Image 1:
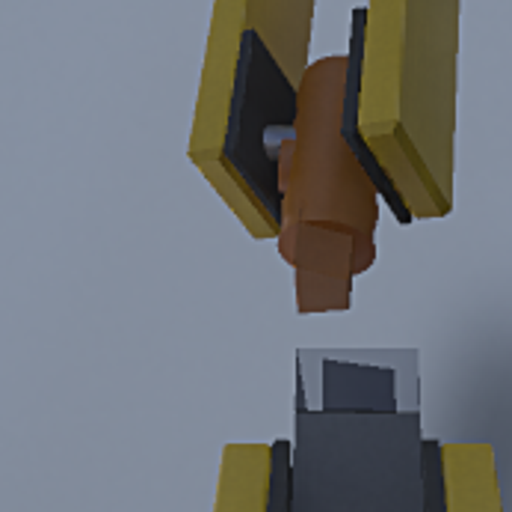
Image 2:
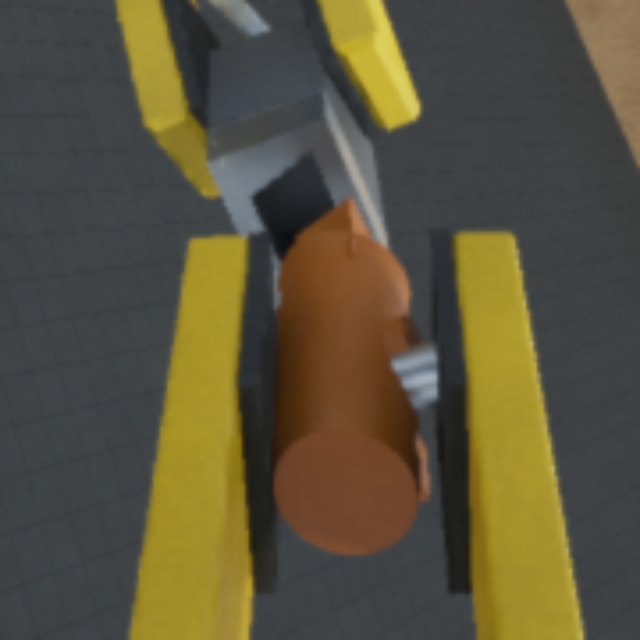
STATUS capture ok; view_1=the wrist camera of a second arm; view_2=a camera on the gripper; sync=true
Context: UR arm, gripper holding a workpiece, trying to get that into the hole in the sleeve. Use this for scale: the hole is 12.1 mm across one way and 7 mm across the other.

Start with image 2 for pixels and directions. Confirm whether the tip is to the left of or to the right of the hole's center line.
Right
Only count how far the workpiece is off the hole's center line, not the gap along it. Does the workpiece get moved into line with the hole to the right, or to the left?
left
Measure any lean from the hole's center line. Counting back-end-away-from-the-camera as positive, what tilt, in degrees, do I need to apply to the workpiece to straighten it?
-3.0 degrees
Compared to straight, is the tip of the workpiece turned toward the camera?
Yes
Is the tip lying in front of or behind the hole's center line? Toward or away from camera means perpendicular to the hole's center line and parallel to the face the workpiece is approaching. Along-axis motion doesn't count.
In front
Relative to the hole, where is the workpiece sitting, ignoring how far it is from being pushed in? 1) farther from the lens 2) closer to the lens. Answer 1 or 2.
2
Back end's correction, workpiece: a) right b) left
a
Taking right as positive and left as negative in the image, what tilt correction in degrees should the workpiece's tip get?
-3.5°
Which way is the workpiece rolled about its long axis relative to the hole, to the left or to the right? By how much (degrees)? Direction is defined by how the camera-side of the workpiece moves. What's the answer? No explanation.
2.1 degrees left
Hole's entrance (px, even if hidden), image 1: (360, 384)
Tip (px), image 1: (322, 293)
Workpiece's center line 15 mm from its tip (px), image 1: (334, 176)
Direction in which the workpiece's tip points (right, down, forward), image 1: [-0.14, 0.79, -0.60]
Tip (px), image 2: (343, 252)
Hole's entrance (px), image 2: (300, 217)
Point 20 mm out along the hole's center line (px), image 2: (309, 349)
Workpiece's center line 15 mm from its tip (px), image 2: (344, 368)
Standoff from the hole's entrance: 10 mm
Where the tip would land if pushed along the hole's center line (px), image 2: (336, 194)
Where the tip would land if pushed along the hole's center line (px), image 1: (320, 379)
